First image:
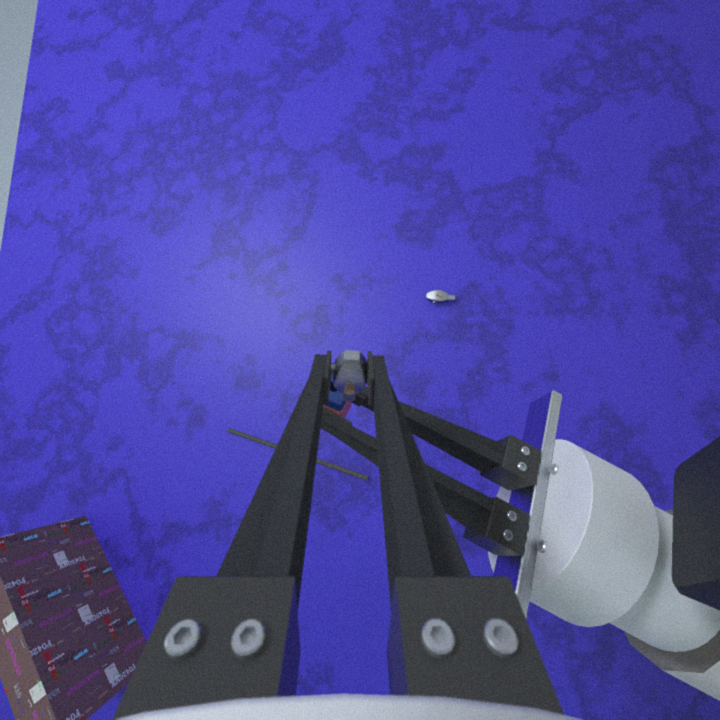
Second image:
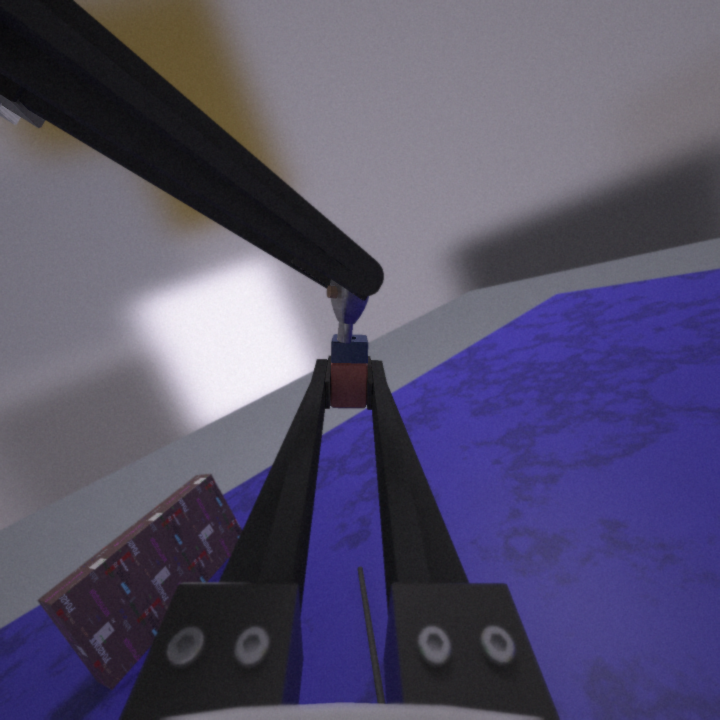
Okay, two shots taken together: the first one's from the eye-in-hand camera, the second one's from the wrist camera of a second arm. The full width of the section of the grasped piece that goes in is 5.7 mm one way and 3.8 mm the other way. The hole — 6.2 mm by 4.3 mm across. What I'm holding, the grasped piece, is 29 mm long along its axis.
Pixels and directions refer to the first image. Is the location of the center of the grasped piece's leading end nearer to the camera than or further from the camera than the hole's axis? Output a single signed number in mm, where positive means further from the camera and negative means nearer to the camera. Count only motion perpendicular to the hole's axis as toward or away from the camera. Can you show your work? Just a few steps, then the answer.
The first image: tip at (348, 397), hole at (332, 386)
The second image: tip at (344, 341), hole at (349, 337)
Let g be the gap along the axis, d the offset away from the first image's camera, and s the offset to the right in the first image
s ≈ 6.8 mm
In the first image it looks -5.0 mm out along the axis: 0.47 g + 0.88 d - 0.04 s = -5.0
In the second image it looks -1.2 mm out along the axis: 0.98 g + 0.08 d - 0.16 s = -1.2
Solving: g = 0.3 mm, d = -5.6 mm
Final answer: -5.6
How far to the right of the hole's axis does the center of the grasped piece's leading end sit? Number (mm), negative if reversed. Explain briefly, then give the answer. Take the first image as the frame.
Tip at (348, 397), hole at (332, 386)
Gap along the axis ≈ 0.3 mm
Pushed straight in, it lands at (348, 397)
Its miss has a component of 15.9 px to the right
Scale that way ≈ 2.36 px/mm
Offset = 15.9 / 2.36 = 6.7 mm
Final answer: +6.7
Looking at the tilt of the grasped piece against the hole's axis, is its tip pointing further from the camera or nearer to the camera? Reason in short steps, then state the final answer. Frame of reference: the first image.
Tip at (348, 397)
20 mm back along its center line: (350, 370)
If it were straight, that would be at (348, 373)
The difference has a component of 3.7 px further from the camera
At about 2.31 px/mm, that's 3.7 / 2.31 = 1.6 mm
Its tail end leans asin(1.6 / 20) = 5° that way, so its tip points nearer to the camera
Final answer: Nearer
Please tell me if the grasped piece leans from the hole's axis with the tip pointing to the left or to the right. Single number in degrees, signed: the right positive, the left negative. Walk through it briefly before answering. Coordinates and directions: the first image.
Tip at (348, 397)
20 mm back along its center line: (350, 370)
If it were straight, that would be at (348, 373)
The difference has a component of 1.8 px to the right
At about 2.67 px/mm, that's 1.8 / 2.67 = 0.7 mm
Its tail end leans asin(0.7 / 20) = 2° that way, so its tip points to the left
Final answer: -2
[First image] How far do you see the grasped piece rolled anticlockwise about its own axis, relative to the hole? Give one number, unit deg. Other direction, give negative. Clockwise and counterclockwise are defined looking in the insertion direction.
+25
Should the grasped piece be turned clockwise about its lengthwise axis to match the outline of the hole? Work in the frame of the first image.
Yes
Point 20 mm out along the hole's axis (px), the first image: (330, 361)
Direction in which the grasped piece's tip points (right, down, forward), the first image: [-0.07, 0.60, 0.80]
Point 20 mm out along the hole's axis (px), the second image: (351, 279)
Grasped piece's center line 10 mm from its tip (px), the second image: (347, 311)
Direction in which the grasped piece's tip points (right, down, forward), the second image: [-0.11, 0.97, 0.24]
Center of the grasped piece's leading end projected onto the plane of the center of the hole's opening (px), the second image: (344, 342)
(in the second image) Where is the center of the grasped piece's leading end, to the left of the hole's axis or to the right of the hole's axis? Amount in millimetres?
Left, 1.9 mm
